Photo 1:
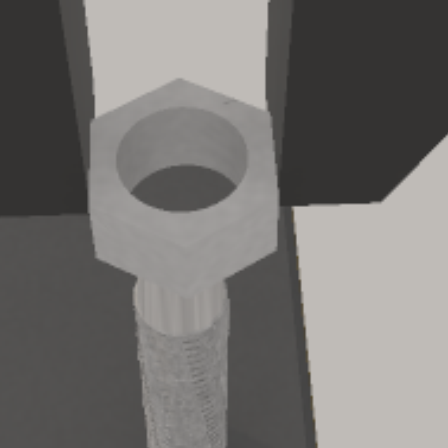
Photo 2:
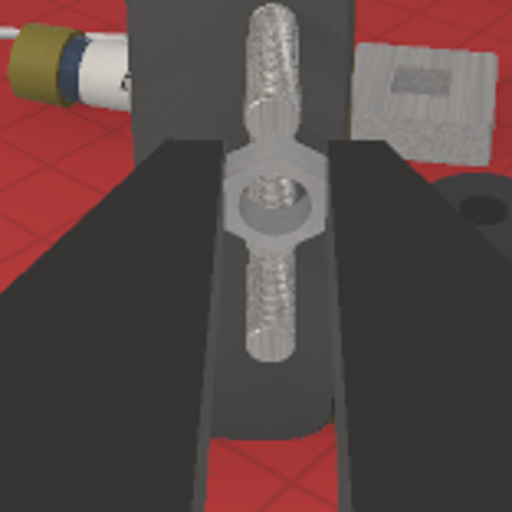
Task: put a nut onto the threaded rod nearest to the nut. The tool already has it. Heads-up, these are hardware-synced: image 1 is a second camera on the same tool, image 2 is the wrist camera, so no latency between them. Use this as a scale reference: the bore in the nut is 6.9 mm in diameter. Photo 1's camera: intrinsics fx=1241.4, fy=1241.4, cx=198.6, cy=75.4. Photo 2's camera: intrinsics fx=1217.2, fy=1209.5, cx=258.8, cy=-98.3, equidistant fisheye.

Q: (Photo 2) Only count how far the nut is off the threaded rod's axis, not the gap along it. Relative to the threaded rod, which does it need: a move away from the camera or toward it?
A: toward

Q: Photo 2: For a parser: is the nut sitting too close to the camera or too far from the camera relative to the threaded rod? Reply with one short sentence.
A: It is too far from the camera.

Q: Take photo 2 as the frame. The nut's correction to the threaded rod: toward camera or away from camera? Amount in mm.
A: Toward camera, 0.7 mm.
